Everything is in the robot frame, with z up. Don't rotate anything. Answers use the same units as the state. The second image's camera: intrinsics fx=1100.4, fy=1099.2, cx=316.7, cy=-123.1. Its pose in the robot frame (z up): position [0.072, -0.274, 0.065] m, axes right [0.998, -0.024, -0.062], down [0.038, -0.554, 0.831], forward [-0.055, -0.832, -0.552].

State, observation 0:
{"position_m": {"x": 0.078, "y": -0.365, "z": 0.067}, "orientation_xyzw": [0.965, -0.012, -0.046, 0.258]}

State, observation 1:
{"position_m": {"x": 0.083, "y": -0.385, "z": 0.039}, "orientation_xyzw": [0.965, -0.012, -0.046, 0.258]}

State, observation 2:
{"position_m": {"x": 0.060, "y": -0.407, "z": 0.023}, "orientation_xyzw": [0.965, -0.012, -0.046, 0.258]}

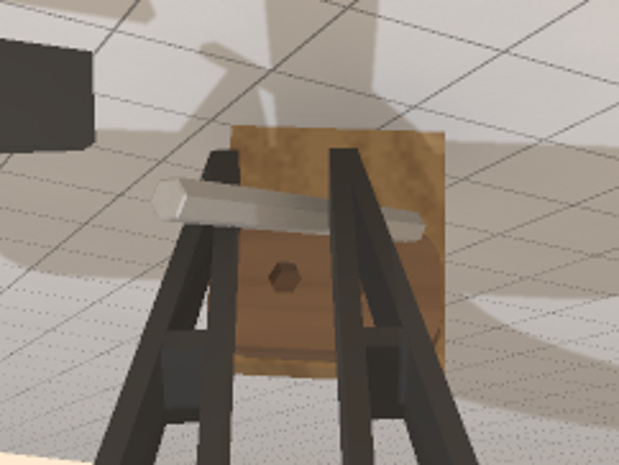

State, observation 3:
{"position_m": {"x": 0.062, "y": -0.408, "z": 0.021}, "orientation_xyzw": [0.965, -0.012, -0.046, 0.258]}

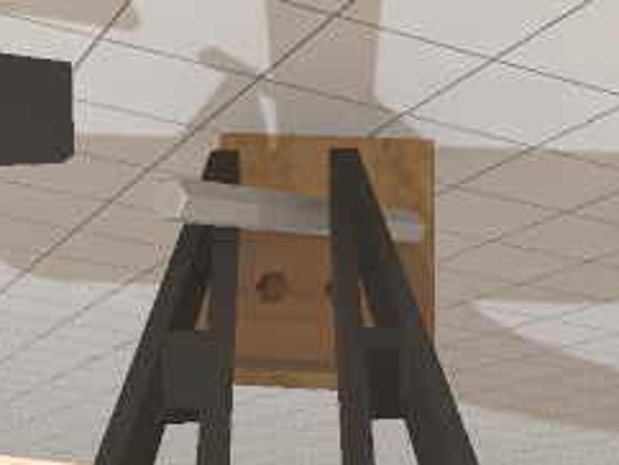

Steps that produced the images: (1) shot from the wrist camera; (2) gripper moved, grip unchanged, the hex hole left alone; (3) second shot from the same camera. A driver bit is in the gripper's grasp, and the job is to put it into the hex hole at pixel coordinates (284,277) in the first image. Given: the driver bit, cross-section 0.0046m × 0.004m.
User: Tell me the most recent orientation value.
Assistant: [0.965, -0.012, -0.046, 0.258]
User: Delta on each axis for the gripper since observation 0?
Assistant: {"x": -0.016, "y": -0.043, "z": -0.046}
